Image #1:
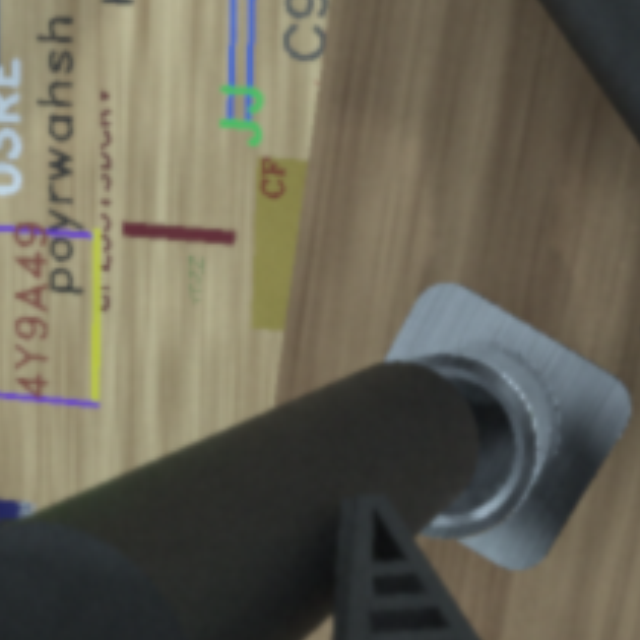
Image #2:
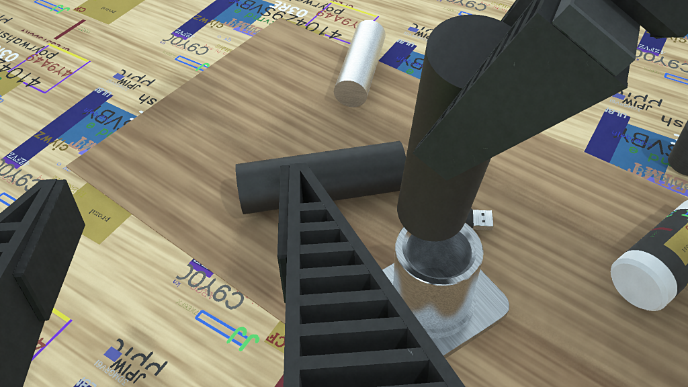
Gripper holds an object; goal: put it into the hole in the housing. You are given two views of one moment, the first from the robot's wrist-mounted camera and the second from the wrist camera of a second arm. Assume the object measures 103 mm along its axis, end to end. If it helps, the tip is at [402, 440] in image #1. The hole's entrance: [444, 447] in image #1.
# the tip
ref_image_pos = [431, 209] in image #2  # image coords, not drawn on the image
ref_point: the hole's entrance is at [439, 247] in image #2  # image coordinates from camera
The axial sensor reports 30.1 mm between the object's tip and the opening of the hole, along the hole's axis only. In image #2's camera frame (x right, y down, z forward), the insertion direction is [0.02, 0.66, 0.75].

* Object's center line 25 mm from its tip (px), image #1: [352, 473]
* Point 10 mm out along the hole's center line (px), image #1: [436, 453]
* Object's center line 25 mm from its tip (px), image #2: [440, 181]
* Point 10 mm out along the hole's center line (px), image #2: [441, 235]
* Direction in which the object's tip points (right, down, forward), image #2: [-0.02, 0.50, 0.87]
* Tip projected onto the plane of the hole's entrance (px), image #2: [427, 248]
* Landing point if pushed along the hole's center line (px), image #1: [429, 425]
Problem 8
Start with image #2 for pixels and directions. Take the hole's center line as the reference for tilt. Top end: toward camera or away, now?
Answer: toward
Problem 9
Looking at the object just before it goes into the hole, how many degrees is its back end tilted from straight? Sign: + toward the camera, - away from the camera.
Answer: +11°
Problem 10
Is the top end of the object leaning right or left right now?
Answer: Right
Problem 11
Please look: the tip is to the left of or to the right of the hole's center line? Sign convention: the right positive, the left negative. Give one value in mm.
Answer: -6
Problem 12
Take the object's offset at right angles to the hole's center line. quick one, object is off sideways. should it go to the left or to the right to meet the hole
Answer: to the right
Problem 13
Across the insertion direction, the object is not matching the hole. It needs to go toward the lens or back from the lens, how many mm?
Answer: Back from the lens, 2 mm.
